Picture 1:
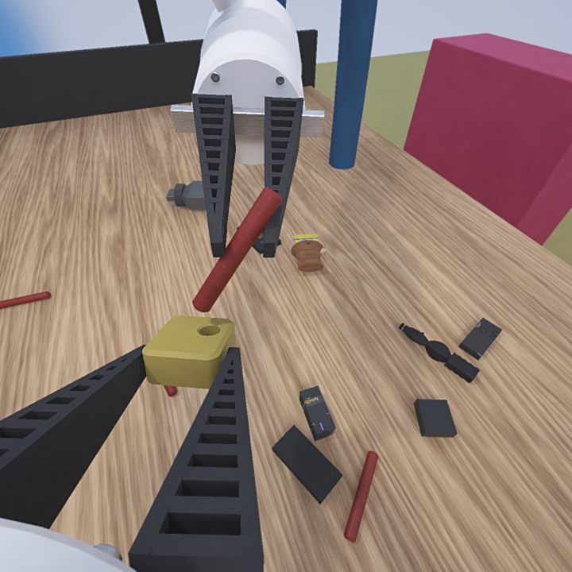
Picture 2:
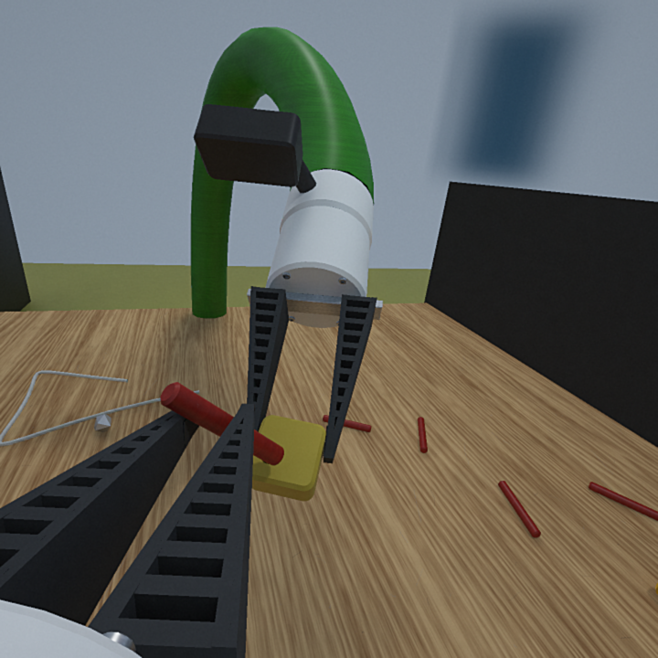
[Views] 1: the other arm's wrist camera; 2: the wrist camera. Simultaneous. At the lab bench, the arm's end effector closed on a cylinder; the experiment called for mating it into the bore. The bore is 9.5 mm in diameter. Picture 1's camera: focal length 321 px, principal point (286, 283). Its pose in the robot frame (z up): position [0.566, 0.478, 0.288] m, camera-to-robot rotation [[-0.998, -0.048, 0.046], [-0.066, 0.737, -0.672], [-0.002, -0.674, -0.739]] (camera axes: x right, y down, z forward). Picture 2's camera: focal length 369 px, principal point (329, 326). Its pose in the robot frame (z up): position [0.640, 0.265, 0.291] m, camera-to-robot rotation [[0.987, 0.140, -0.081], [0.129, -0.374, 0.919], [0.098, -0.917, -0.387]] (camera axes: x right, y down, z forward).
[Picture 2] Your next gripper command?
Swing the cylinder's back end 32° to the right and 10° toward the viewer, pivoting on its tip. Move the cylinder 3.0 mm to the left and 5.9 mm away from the viewer. Then guide it straight in.
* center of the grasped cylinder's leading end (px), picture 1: (199, 307)
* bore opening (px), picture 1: (209, 329)
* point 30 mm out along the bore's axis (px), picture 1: (204, 266)
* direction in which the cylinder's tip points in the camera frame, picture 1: [-0.56, 0.78, 0.27]
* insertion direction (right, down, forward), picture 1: [-0.02, 0.92, 0.38]
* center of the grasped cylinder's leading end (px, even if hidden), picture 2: (277, 456)
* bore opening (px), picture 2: (270, 453)
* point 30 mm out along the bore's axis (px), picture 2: (264, 423)
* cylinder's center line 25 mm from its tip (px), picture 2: (239, 434)
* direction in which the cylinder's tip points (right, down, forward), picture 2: [0.51, 0.58, 0.63]
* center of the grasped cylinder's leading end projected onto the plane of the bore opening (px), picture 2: (278, 464)
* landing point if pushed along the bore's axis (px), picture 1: (201, 324)
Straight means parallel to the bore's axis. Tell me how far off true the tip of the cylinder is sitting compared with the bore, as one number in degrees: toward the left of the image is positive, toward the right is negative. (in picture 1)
33°
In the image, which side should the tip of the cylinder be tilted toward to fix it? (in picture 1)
Right
